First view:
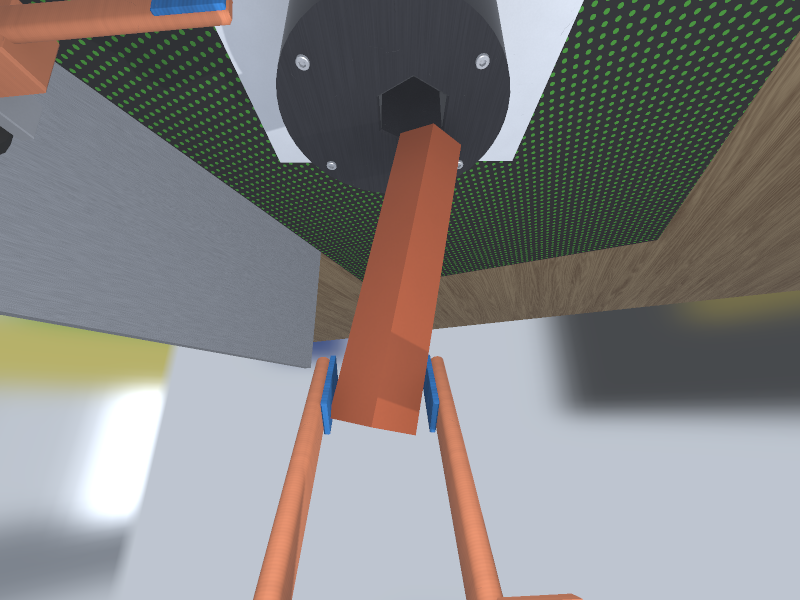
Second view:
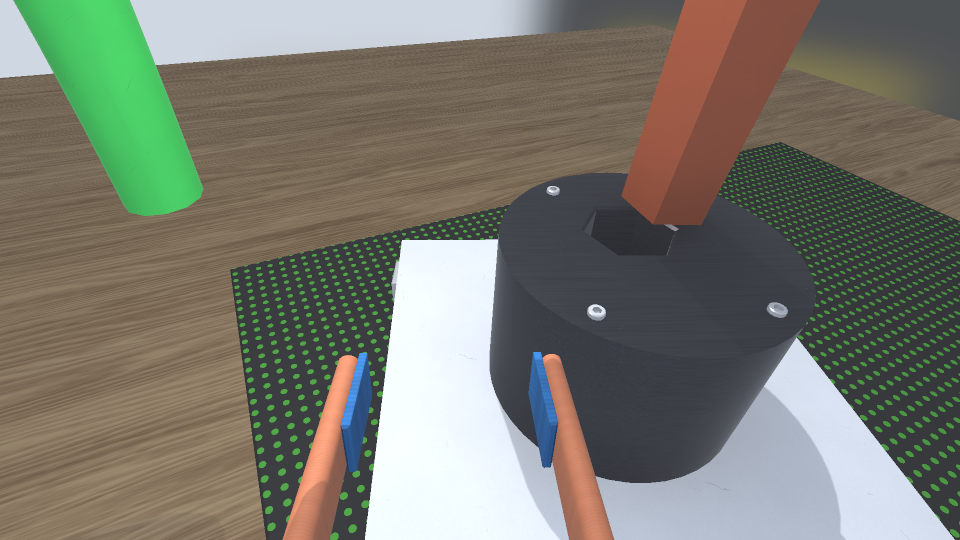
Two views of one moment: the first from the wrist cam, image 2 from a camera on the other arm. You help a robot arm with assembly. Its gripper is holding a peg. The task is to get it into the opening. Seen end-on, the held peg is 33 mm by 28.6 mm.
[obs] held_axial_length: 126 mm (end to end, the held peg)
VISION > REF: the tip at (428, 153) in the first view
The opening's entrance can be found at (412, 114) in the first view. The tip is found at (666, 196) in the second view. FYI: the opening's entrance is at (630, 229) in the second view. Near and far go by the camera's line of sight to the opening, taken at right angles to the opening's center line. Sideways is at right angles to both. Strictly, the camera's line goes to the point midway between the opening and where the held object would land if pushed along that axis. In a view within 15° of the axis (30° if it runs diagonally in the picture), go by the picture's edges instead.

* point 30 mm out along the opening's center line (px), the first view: (413, 167)
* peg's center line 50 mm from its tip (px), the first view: (410, 240)
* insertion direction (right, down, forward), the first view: [-0.01, -0.94, 0.33]
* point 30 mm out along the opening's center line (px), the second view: (652, 150)
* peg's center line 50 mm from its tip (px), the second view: (724, 61)
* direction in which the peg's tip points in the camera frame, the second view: [-0.02, 0.64, 0.77]
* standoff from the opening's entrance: 0.0085 m
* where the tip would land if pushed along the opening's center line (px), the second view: (660, 216)
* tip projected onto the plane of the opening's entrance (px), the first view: (427, 139)
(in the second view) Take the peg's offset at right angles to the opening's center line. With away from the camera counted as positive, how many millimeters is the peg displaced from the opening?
13.6 mm
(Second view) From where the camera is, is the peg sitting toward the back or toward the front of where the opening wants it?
back
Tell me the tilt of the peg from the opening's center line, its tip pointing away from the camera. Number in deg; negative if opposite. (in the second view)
11
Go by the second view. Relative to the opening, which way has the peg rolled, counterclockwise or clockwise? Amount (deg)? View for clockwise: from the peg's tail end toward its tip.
clockwise, 3°
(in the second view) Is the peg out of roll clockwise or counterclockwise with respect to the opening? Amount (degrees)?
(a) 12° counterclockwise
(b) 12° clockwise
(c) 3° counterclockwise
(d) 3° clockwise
d
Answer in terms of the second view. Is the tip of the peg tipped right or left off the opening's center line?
left
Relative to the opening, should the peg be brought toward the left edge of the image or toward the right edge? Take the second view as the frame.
It should be brought toward the left edge.
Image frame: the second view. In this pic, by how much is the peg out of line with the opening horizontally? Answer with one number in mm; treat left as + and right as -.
-8.7 mm
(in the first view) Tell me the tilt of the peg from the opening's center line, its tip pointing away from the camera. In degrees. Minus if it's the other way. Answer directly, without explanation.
3
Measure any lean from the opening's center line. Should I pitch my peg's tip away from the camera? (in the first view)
No.
